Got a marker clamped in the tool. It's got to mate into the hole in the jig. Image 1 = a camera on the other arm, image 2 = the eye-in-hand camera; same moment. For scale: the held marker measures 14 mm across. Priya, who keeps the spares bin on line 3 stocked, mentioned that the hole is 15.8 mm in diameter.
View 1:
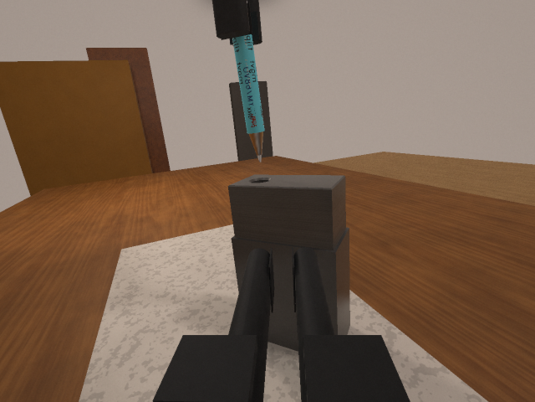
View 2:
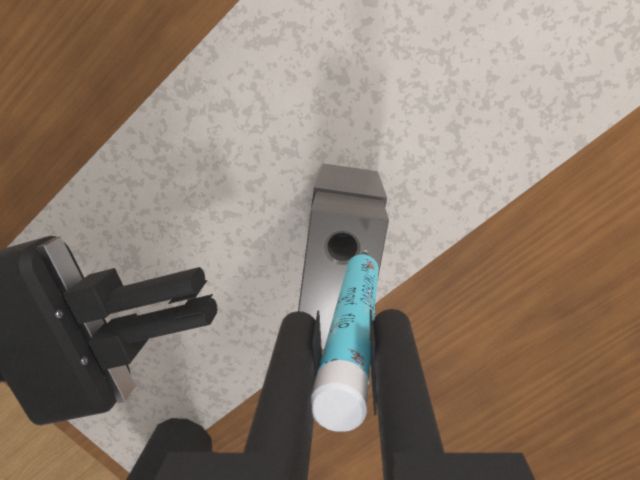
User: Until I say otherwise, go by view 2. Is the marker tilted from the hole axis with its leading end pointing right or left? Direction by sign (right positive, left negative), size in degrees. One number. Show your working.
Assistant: Leading end at (365, 251)
50 mm back along its center line: (358, 293)
If it were straight, that would be at (370, 295)
The difference has a component of 12.0 px left
At about 2.61 px/mm, that's 12.0 / 2.61 = 4.6 mm
Its back end leans asin(4.6 / 50) = 5° that way, so its leading end points right
Final answer: +5

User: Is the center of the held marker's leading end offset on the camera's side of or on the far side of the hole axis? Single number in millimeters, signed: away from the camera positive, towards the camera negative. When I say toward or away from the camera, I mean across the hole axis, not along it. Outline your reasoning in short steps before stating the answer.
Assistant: View 2: leading end at (365, 251), hole at (342, 248)
View 1: leading end at (260, 162), hole at (260, 180)
Let g be the gap along the axis, d the offset away from view 2's camera, and s the offset to the right in view 2
s ≈ 11.7 mm
In view 2 it looks 1.2 mm out along the axis: 0.33 g + 0.94 d - 0.07 s = 1.2
In view 1 it looks 14.9 mm out along the axis: 0.98 g - 0.07 d + 0.19 s = 14.9
Solving: g = 12.8 mm, d = -2.3 mm
Final answer: -2.3

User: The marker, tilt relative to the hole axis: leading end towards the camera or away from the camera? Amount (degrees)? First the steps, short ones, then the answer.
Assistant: If it were straight, the marker would be seen about 20° from end-on
It's seen about 19° from end-on
Its back end leans 20 - 19 = 1° towards the camera, so its leading end points away from the camera
Final answer: away, 1°

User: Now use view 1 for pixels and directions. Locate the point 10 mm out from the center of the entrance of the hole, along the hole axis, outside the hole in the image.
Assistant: (258, 167)

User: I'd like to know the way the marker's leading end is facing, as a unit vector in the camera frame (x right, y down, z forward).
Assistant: [0.13, 0.92, 0.36]

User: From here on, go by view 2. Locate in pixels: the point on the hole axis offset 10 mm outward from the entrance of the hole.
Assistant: (342, 254)

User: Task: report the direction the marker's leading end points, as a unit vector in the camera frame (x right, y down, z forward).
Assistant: [0.15, -0.29, 0.95]

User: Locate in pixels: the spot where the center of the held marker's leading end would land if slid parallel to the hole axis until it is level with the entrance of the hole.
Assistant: (364, 243)

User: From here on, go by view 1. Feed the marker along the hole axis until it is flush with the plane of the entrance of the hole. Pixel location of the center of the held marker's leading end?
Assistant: (261, 177)
